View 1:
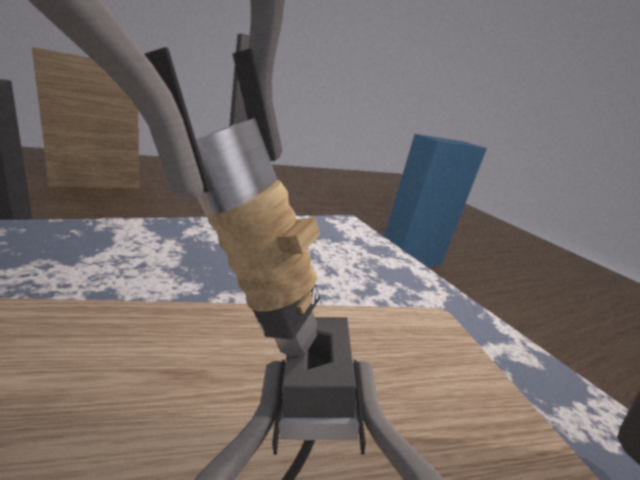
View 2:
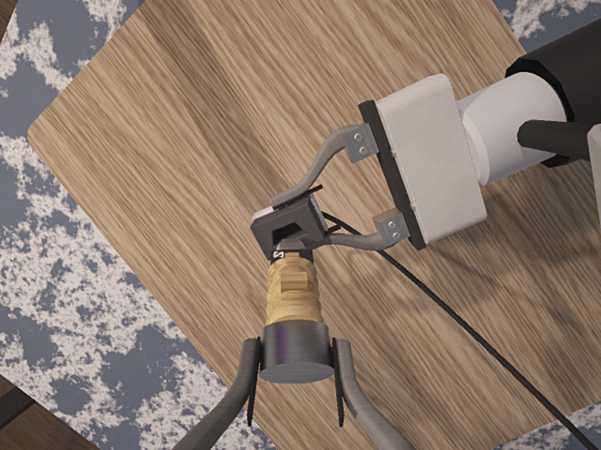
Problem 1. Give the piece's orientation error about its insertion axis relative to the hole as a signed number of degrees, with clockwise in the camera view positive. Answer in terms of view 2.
26°

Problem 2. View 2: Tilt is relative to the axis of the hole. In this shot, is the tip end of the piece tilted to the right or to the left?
It's tilted to the left.

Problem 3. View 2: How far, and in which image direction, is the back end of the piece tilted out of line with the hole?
11° to the right

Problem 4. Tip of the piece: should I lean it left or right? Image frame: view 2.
Right.

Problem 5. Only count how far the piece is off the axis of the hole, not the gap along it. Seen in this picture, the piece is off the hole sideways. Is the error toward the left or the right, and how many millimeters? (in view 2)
Toward the right, 3 mm

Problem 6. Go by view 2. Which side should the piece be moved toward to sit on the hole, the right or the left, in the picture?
left

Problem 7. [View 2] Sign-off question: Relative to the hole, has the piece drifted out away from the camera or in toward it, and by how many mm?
Out away from the camera, 4 mm

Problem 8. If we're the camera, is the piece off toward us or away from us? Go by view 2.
away from us

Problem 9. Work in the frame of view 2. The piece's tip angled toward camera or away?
toward

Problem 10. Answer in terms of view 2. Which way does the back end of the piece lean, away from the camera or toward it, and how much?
Away from the camera, 14 degrees.
